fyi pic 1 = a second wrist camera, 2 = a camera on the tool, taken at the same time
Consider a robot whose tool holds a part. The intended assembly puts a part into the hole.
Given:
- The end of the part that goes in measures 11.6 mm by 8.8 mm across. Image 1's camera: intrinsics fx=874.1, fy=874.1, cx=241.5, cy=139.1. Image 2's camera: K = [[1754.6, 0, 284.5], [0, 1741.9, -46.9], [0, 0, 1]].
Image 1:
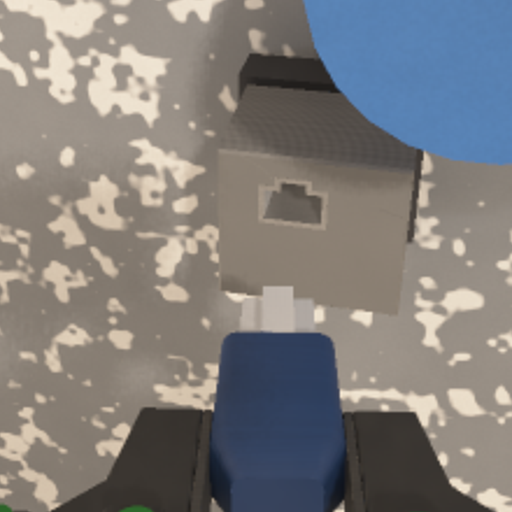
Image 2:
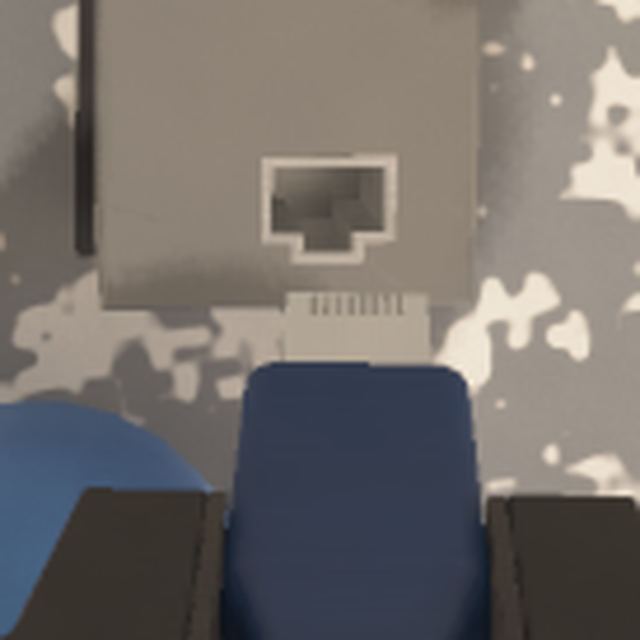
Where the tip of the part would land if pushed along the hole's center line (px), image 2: (297, 223)
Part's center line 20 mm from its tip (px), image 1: (277, 382)

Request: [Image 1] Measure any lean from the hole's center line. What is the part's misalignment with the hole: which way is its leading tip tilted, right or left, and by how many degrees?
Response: Left, 7 degrees

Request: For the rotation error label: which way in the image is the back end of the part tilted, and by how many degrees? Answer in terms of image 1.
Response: Right, 7°
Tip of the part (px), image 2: (356, 327)

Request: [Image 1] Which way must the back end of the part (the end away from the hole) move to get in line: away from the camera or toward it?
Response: Away from the camera

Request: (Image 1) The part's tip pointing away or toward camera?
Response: away
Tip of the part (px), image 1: (277, 315)
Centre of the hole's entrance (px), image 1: (292, 207)

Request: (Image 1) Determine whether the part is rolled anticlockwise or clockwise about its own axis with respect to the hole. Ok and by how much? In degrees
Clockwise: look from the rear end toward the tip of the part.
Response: 2° anticlockwise
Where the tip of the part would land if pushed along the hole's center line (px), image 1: (308, 199)
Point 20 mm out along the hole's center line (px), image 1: (275, 266)
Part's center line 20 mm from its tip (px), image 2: (356, 463)
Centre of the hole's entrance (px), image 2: (329, 199)

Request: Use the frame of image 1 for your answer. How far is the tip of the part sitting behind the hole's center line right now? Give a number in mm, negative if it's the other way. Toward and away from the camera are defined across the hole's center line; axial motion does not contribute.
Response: -3.1
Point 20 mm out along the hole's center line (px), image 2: (362, 248)

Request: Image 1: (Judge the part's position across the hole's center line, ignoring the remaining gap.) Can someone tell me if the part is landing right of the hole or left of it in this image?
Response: It's landing right of it.

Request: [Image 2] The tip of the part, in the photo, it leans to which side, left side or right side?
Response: right

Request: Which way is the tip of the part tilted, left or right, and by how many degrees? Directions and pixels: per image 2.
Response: Right, 10 degrees
